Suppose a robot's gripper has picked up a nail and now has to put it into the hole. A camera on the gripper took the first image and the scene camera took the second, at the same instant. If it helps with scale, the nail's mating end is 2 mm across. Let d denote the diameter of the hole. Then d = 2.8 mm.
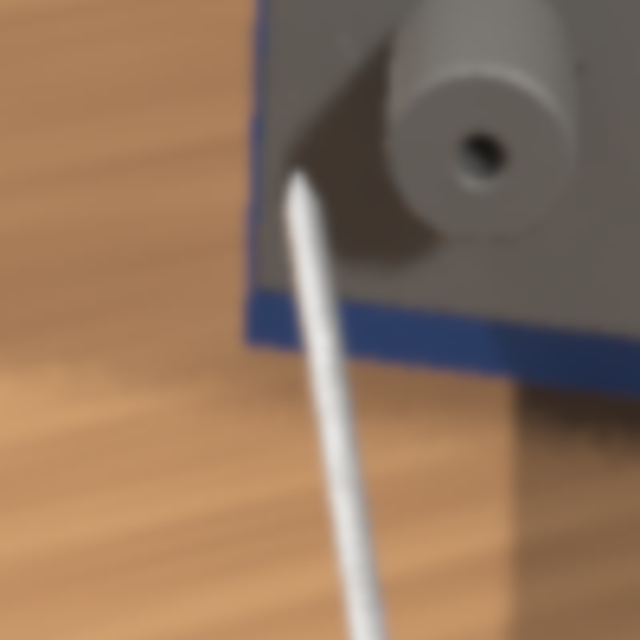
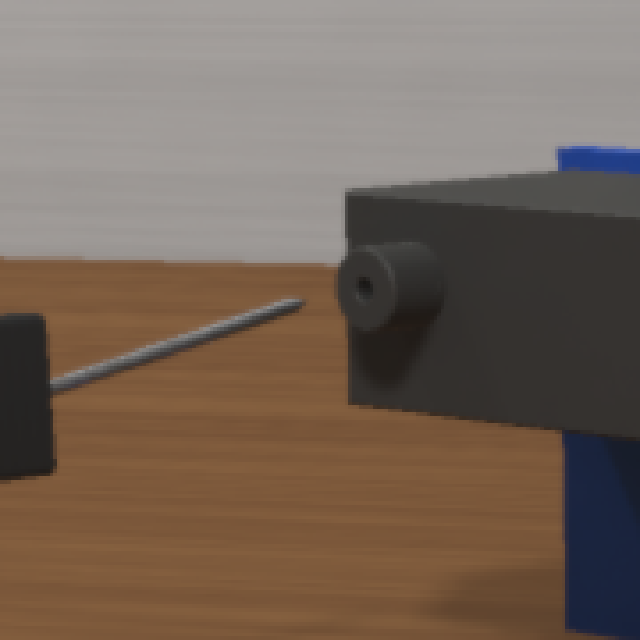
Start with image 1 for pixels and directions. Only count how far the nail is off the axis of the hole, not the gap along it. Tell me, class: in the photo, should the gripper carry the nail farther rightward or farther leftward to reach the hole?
It should carry it farther rightward.
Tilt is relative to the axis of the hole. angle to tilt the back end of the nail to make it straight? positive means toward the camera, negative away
+7°
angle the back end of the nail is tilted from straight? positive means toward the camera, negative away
-7°
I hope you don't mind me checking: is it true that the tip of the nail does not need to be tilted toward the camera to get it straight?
Yes
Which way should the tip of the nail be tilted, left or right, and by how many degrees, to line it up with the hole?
Right, 10 degrees
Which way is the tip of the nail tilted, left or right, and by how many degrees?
Left, 10 degrees
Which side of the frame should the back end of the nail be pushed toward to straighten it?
Left
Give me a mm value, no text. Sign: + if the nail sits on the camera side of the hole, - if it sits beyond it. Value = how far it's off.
-2
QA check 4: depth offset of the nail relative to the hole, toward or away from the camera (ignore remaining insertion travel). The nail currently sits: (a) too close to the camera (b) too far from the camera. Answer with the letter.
b
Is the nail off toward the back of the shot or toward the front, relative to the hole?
Toward the back
